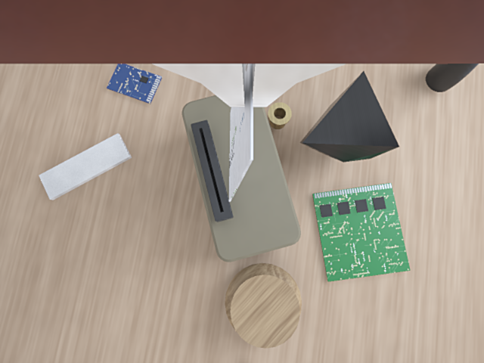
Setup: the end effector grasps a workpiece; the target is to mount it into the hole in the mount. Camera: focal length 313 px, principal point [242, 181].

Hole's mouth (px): [211, 169]
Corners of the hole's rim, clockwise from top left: [199, 129], [202, 128], [223, 211], [220, 211]
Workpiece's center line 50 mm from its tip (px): [239, 122]
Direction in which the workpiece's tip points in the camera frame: [-0.11, 0.21, 0.97]

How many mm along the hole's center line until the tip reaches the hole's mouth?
Hard to tell from nearly end-on: roughly 0 to 15 mm. A side view would settle it.
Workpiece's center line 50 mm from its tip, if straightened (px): [223, 126]
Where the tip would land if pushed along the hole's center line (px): [231, 160]

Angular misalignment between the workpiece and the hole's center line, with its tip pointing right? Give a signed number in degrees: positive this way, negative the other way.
-8

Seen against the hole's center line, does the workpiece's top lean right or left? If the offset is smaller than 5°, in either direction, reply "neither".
Right

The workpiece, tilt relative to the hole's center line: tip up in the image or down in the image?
Down

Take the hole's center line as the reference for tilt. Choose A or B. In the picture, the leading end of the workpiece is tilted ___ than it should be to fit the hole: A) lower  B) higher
A

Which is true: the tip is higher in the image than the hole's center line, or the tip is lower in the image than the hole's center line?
Higher

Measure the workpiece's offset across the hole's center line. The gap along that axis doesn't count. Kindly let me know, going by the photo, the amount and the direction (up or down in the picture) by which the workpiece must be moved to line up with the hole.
Down, 5.3 mm

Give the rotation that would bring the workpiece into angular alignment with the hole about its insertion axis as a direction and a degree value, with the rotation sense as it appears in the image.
anticlockwise 16 deg

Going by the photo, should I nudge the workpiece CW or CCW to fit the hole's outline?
Nudge it 16° CCW.
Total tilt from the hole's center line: 8°
